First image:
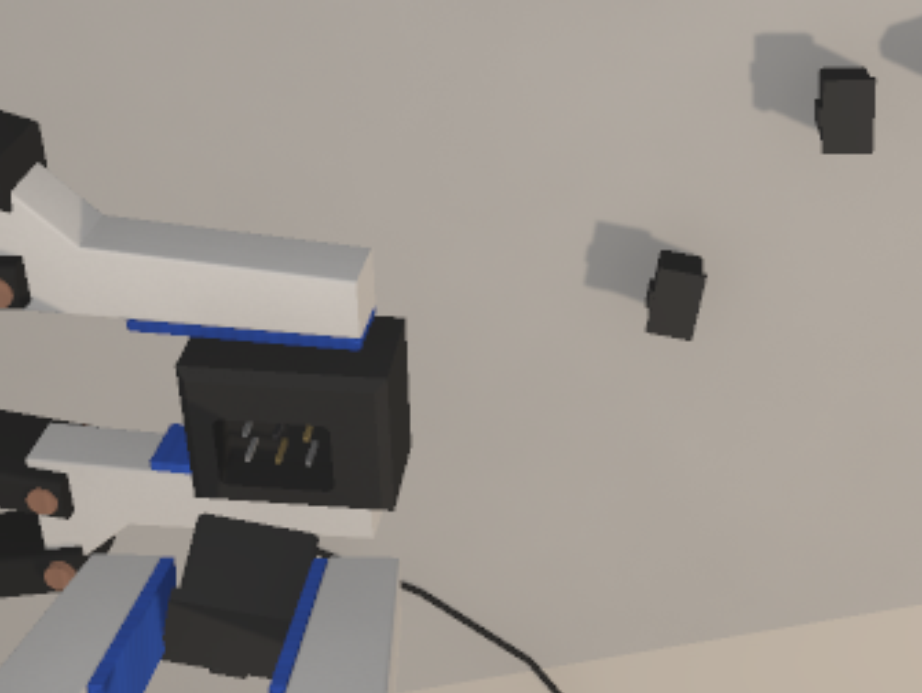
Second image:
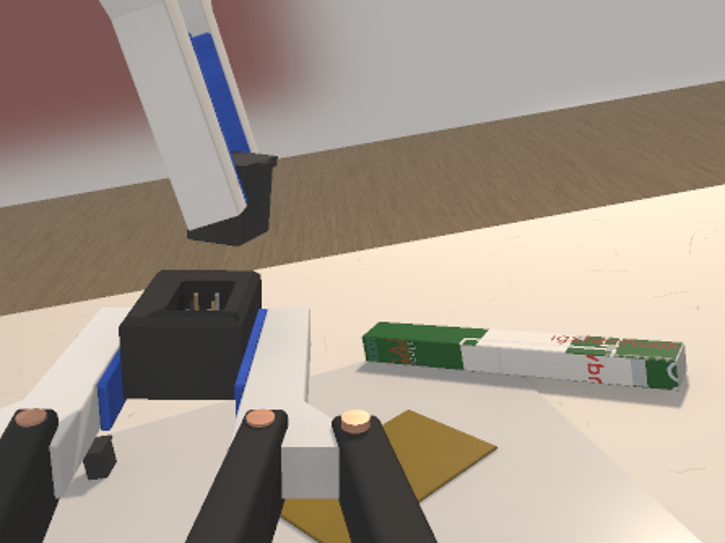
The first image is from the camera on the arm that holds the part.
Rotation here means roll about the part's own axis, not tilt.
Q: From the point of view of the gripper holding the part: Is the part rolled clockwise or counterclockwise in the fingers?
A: Clockwise
